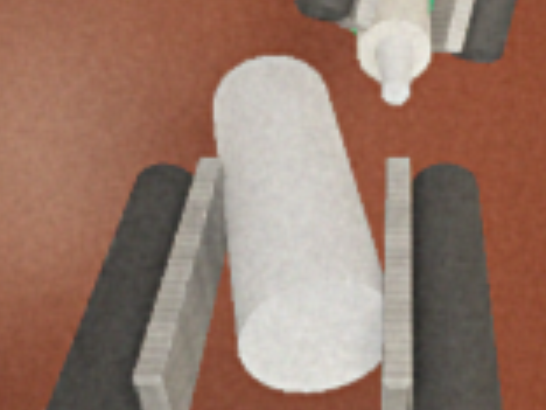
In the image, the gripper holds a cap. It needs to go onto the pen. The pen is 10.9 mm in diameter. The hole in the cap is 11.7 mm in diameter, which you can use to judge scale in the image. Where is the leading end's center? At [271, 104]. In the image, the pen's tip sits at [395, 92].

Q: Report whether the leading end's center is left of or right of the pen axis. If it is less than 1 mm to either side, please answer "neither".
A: left
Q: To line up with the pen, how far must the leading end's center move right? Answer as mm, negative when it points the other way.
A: 15
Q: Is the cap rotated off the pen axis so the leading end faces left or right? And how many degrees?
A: 12 degrees left
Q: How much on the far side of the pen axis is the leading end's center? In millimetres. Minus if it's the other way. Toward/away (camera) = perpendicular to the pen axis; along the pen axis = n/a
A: 2
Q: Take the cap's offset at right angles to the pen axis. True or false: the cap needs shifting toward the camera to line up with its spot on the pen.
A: True
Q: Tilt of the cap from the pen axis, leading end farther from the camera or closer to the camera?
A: farther
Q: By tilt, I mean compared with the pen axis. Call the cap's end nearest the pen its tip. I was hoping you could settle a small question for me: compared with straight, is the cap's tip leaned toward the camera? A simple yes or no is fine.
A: No
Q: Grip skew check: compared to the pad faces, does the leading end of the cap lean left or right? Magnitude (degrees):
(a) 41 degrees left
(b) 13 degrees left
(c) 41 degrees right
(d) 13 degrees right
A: b
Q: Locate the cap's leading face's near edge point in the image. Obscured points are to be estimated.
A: [271, 54]
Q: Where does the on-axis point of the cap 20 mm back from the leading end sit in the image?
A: [291, 205]
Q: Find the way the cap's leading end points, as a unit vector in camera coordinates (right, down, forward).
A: [-0.20, -0.57, 0.80]
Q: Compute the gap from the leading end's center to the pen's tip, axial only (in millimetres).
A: 2
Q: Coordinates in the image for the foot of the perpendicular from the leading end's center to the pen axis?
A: [396, 99]
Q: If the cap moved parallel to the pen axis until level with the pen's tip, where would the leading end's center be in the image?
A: [272, 98]
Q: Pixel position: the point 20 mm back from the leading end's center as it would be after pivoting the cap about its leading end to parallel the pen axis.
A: [253, 209]
